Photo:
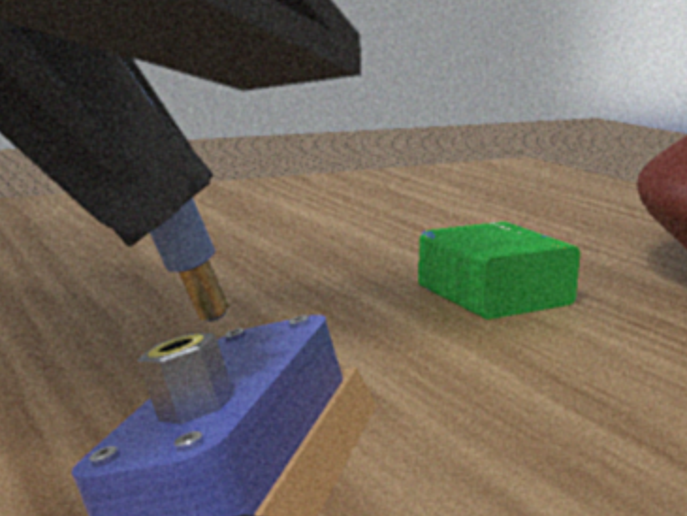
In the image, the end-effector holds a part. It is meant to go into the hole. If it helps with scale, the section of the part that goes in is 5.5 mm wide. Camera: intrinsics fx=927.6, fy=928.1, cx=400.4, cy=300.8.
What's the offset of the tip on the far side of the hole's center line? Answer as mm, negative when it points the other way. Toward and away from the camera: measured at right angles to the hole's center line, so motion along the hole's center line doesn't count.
8.3
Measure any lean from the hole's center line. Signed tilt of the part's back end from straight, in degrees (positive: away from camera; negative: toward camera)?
-11°
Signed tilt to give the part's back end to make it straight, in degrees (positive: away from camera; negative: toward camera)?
+11°
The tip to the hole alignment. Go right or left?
left
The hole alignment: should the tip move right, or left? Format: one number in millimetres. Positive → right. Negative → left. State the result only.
-7.7
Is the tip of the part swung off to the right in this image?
Yes.
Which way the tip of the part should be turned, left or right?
It should be turned to the left.
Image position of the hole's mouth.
[175, 345]
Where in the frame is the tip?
[215, 315]
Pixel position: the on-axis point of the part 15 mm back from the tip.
[181, 237]
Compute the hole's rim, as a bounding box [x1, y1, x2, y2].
[157, 338, 193, 352]
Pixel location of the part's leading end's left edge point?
[205, 320]
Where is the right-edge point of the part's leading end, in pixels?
[226, 311]
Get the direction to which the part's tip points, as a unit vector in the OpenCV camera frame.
[0.29, 0.85, 0.44]
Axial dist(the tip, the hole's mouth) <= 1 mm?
yes
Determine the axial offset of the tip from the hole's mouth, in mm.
0.9 mm
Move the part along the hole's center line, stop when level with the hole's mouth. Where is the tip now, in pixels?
[217, 320]
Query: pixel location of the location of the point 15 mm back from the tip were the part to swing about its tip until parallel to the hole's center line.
[188, 231]
